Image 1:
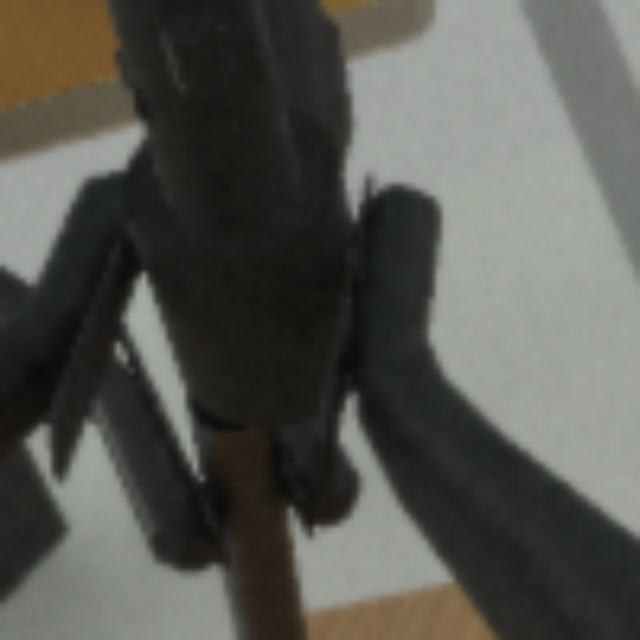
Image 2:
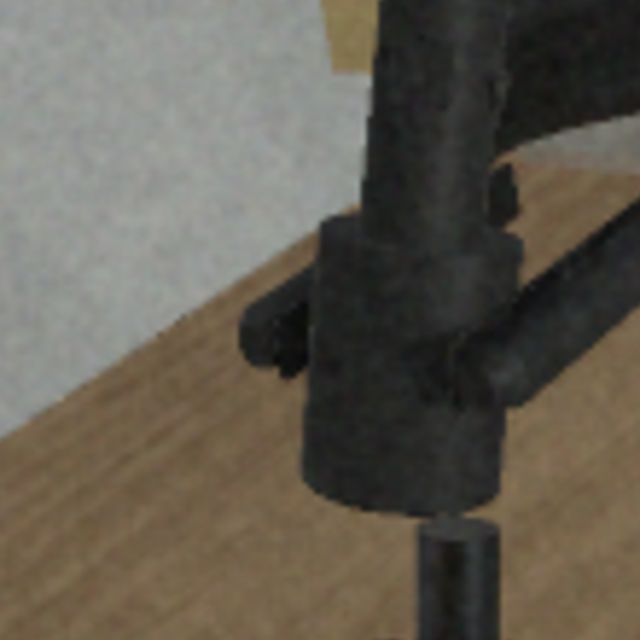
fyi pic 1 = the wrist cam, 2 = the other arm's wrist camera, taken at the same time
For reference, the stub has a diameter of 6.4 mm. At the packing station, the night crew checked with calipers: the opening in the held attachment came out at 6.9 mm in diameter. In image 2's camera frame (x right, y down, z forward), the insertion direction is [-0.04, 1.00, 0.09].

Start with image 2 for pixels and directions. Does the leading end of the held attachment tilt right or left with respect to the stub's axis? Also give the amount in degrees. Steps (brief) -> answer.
Leading end at (399, 483)
30 mm back along its center line: (436, 82)
If it were straight, that would be at (406, 78)
The difference has a component of 30.4 px right
At about 13.93 px/mm, that's 30.4 / 13.93 = 2.2 mm
Its rear end leans asin(2.2 / 30) = 4° that way, so its leading end points left
Answer: 4° left
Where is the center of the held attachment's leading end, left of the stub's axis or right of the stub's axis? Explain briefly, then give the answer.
Leading end at (399, 483), stub at (457, 527)
Gap along the axis ≈ 3.3 mm
Pushed straight on, it lands at (399, 526)
Its miss has a component of 58.4 px left
Scale that way ≈ 13.36 px/mm
Offset = 58.4 / 13.36 = 4.4 mm
Answer: left
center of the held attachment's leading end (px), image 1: (277, 348)
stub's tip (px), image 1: (228, 397)
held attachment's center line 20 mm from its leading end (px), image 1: (226, 166)
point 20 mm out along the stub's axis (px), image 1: (200, 224)
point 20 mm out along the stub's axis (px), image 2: (461, 263)
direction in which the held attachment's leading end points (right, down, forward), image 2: [-0.12, 0.98, 0.14]
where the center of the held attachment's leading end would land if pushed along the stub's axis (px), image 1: (281, 374)
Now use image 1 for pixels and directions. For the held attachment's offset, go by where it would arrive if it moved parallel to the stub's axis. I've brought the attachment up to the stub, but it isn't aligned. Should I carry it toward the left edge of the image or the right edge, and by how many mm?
The left edge, 4.1 mm
